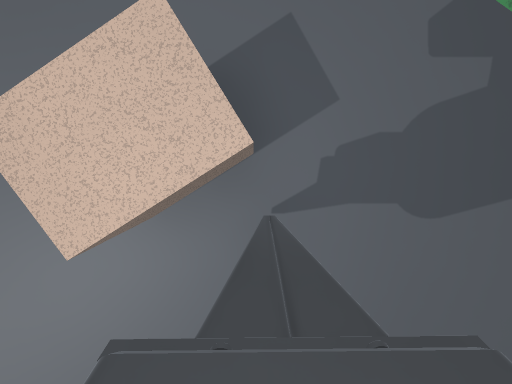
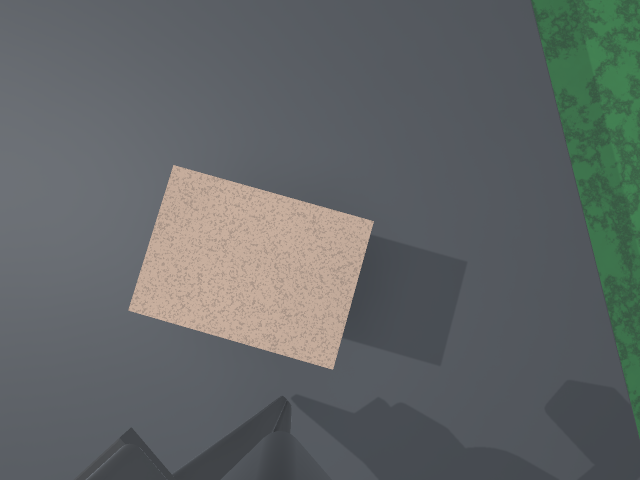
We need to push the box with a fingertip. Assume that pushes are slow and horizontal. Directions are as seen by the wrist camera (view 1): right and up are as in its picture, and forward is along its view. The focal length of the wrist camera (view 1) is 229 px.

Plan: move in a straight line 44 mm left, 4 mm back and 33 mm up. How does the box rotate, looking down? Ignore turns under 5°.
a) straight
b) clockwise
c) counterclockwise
a

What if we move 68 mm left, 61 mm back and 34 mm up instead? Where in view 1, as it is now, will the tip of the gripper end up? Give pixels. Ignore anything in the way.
[94, 143]
